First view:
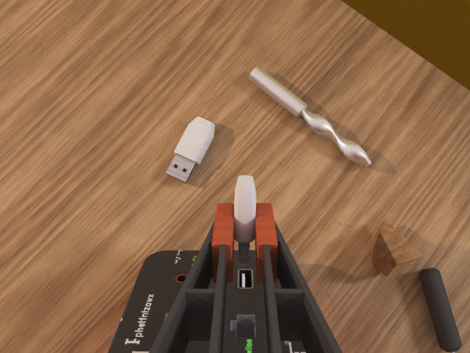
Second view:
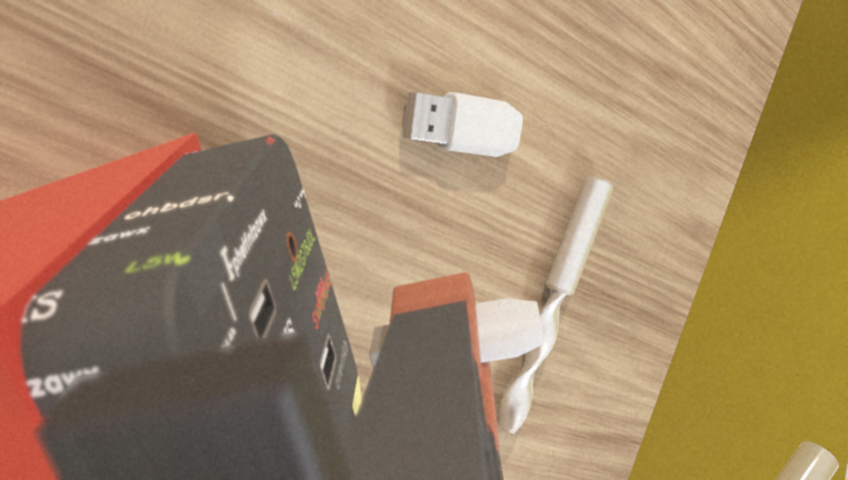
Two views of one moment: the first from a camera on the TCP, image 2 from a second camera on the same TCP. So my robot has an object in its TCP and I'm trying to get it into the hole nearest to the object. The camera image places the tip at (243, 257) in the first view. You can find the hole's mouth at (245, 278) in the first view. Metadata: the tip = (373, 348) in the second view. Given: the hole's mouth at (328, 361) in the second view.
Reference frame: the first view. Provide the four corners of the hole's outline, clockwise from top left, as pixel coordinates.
(239, 269), (251, 269), (251, 287), (239, 287)
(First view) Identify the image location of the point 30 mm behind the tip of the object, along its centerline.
(245, 194)
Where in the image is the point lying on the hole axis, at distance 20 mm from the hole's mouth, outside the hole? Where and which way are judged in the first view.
(245, 238)
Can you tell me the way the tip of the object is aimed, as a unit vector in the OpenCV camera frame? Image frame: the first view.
[-0.02, 0.92, 0.39]
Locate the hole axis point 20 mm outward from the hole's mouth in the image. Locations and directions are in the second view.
(418, 343)
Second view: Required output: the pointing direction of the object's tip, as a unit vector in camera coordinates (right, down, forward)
[-0.98, 0.17, 0.11]
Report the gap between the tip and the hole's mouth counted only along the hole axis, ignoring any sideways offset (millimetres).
10.4 mm
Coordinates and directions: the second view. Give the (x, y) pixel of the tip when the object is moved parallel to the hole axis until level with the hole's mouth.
(327, 357)
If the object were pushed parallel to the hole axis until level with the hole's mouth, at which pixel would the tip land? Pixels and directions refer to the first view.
(243, 278)
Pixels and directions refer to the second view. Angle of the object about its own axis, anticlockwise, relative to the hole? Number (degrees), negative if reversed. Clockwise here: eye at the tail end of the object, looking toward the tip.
0
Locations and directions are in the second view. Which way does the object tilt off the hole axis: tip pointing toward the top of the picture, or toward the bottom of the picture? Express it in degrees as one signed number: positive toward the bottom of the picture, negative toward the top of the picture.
-2
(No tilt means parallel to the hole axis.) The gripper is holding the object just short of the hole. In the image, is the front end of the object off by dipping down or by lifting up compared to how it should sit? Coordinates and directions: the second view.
up
